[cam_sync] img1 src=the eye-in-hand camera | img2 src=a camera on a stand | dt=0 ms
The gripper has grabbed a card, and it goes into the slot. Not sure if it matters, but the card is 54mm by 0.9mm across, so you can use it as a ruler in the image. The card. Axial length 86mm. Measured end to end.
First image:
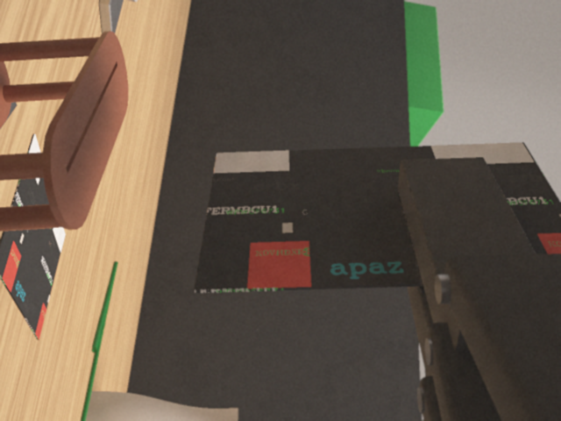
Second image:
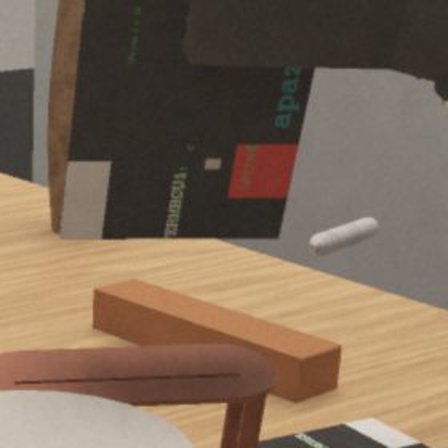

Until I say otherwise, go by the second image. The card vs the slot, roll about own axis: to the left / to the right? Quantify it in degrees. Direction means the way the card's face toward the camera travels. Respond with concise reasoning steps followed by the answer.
Across its tip, its midline runs from [65, 239] to [272, 238]
Matched to the slot, that would run from [65, 238] to [272, 239]
So it's rolled about 1° to the right
Final answer: 1° right
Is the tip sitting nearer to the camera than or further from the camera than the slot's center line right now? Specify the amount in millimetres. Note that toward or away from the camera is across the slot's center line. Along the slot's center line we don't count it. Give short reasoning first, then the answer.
The second image: tip at [169, 239], slot at [127, 378]
The first image: tip at [207, 212], slot at [95, 108]
Let g be the gap along the axis, d the offset away from the second image's camera, and s the offset to the right in the second image
s ≈ 6.3 mm
In the second image it looks 34.7 mm out along the axis: 0.83 g + 0.56 d - 0.01 s = 34.7
In the first image it looks 26.7 mm across the axis (down is positive): 0.98 d + 0.2 s = 26.7
Solving: g = 24.4 mm, d = 26.0 mm
Final answer: 26.0 mm further
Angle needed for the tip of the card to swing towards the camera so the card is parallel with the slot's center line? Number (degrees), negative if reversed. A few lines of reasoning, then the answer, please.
If it were straight, the card would be seen about 62° from end-on
It's seen about 63° from end-on
Its back end leans 63 - 62 = 1° further from the camera, so its tip points nearer to the camera
Final answer: -1
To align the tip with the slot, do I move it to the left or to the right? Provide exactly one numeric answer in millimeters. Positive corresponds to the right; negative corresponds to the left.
-6.3
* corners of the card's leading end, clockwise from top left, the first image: [216, 155], [216, 158], [194, 288], [194, 285]
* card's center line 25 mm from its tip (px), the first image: [308, 209]
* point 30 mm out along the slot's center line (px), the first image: [221, 101]
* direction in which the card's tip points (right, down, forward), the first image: [-1.00, 0.03, 0.03]
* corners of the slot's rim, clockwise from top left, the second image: [18, 381], [234, 373], [236, 376], [18, 384]
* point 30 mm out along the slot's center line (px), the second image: [138, 268]
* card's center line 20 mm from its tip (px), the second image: [181, 162]
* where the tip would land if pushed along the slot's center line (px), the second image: [159, 324]
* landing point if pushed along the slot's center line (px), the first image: [108, 218]
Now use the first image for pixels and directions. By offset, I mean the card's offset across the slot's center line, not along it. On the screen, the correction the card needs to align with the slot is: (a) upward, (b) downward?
(a) upward
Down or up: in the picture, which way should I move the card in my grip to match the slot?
up
